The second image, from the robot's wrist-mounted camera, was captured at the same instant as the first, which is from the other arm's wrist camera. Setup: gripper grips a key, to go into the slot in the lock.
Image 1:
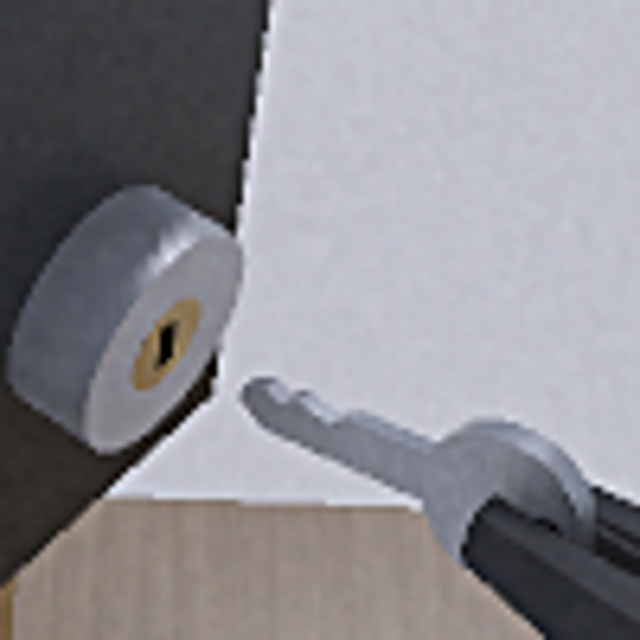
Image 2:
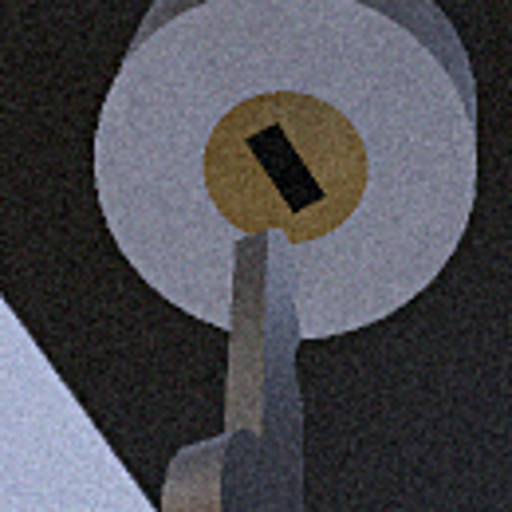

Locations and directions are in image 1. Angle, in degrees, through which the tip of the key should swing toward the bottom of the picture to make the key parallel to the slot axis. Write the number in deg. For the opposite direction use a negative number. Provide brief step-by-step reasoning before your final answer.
Tip at [247, 390]
30 mm back along its center line: [479, 493]
If it were straight, that would be at [469, 534]
The difference has a component of 38.6 px toward the top of the picture
At about 9.4 px/mm, that's 38.6 / 9.4 = 4.1 mm
Its tail end leans asin(4.1 / 30) = 8° that way, so its tip points toward the bottom of the picture
Answer: -8
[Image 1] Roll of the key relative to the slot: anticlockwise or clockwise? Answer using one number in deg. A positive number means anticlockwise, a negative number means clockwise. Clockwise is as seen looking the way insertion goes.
-9
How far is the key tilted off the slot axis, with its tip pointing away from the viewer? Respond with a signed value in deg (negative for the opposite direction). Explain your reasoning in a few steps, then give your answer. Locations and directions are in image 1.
If it were straight, the key would be seen about 70° from end-on
It's seen about 63° from end-on
Its tail end leans 70 - 63 = 7° toward the viewer, so its tip points away from the viewer
Answer: +7
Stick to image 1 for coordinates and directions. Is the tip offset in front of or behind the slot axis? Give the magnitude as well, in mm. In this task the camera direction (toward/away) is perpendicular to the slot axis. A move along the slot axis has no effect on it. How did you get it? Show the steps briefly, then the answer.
Image 1: tip at [247, 390], slot at [166, 343]
Image 2: tip at [271, 244], slot at [285, 168]
Let g be the gap along the axis, d the offset away from image 1's camera, and s the offset downward in image 1
s ≈ -0.6 mm
In image 1 it looks 10.5 mm out along the axis: 0.93 g + 0.37 d = 10.5
In image 2 it looks 0.1 mm across the axis (right is positive): -0.98 d + 0.18 s = 0.1
Solving: g = 11.4 mm, d = -0.2 mm
Answer: in front, 0.2 mm
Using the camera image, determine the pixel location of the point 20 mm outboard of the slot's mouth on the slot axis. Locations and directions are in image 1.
[307, 435]
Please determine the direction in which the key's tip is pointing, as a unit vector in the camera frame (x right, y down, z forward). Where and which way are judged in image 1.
[-0.76, -0.36, 0.53]
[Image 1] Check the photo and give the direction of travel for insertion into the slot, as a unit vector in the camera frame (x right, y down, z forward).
[-0.75, -0.51, 0.41]
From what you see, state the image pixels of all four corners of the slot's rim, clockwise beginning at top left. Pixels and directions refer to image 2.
[244, 139], [277, 121], [326, 196], [293, 213]
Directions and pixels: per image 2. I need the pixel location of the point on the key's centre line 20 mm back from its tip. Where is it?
[265, 442]
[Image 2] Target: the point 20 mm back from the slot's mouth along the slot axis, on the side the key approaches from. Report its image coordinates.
[259, 295]
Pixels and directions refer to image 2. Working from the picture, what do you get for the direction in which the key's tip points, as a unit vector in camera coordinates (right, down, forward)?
[-0.07, -0.43, 0.90]
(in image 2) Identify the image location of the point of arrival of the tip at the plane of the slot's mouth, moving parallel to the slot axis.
[285, 175]
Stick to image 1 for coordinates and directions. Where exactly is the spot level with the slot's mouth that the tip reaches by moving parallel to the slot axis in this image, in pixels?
[168, 339]
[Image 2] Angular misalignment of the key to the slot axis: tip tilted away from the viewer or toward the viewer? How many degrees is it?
toward, 9°
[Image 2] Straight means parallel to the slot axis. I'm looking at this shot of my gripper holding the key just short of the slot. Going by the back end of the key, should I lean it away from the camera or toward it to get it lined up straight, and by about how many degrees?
Toward the camera, 9°
